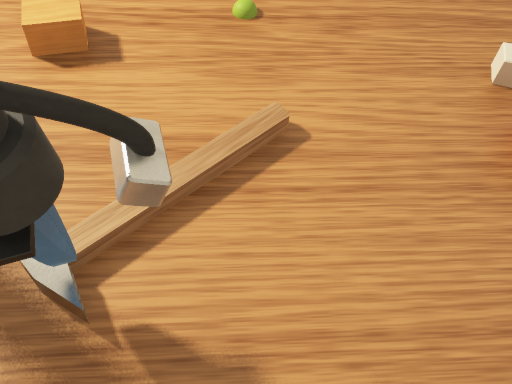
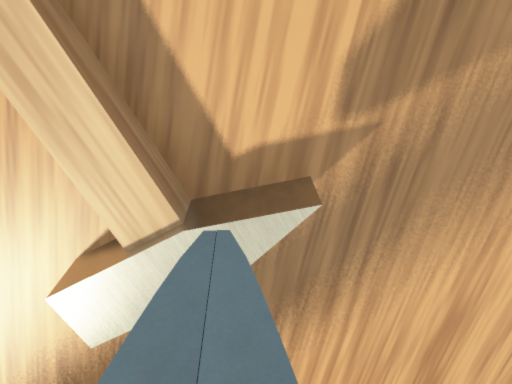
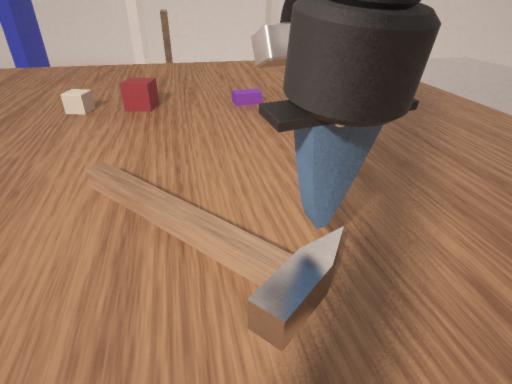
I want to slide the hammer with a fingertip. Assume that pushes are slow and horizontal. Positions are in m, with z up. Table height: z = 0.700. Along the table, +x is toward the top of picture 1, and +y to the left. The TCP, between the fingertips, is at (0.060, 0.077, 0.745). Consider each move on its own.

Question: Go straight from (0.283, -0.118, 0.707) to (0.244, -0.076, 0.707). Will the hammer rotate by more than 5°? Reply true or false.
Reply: false

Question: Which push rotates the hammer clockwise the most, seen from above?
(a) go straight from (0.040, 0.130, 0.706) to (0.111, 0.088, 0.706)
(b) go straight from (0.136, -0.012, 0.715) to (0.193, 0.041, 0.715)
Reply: (a)

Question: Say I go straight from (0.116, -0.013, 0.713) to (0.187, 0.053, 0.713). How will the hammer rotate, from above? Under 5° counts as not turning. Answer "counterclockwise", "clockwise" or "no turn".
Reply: counterclockwise

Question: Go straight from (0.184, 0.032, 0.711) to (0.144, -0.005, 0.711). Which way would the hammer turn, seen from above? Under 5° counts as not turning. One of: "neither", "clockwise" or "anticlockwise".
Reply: clockwise

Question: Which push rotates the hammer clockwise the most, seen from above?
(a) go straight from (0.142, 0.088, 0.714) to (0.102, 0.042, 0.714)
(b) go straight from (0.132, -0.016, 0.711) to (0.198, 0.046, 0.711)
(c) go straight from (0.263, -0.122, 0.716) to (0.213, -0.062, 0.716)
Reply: (a)

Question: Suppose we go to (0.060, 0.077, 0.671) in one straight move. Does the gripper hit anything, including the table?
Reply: Yes

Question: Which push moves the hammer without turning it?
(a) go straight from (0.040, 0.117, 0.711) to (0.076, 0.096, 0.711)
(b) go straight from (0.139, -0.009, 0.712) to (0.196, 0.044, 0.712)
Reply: (a)

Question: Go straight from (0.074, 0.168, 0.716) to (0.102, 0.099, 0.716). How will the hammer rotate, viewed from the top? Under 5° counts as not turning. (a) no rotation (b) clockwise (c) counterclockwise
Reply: b

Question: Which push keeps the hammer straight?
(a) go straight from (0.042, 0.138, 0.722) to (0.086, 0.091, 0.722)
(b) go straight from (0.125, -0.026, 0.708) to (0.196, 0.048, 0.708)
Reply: (a)
